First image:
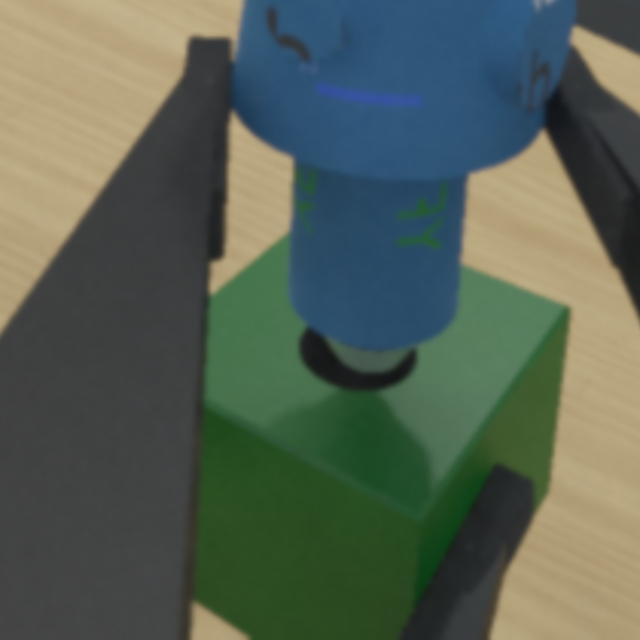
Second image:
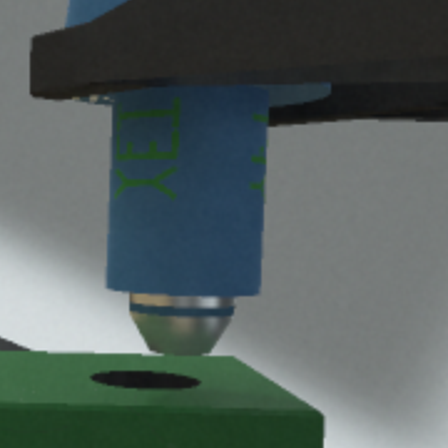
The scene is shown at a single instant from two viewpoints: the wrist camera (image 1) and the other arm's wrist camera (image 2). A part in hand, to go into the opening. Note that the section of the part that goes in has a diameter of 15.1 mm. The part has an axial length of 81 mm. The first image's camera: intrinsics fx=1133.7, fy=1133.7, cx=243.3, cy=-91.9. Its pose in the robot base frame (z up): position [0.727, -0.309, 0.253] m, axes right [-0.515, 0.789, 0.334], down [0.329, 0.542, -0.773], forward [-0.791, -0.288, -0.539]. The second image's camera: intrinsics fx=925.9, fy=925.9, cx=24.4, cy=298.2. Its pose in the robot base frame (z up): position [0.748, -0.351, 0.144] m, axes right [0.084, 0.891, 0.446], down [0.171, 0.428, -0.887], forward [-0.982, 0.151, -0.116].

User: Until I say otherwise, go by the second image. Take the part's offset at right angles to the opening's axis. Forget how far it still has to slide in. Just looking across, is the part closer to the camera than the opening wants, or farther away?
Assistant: closer

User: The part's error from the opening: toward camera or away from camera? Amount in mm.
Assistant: Toward camera, 4 mm.

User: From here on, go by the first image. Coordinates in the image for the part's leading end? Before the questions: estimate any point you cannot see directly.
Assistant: [368, 349]

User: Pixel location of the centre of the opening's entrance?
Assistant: [357, 349]

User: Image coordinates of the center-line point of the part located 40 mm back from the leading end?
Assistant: [385, 77]

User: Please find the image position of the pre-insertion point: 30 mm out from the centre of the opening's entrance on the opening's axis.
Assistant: [368, 159]

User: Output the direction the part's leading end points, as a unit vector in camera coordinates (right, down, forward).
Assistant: [-0.02, 0.95, 0.30]

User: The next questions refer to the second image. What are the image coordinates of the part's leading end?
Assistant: [179, 351]

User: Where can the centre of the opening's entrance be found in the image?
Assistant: [145, 379]

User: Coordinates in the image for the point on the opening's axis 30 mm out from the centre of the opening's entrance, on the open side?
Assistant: [152, 180]

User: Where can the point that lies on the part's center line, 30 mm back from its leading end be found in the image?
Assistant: [188, 144]

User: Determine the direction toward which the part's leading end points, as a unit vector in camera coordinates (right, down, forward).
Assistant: [-0.03, 1.00, 0.08]

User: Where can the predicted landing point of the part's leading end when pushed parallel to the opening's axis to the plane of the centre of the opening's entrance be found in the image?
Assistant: [177, 385]

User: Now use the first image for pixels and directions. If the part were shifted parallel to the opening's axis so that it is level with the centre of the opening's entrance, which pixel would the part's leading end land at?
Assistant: [366, 381]
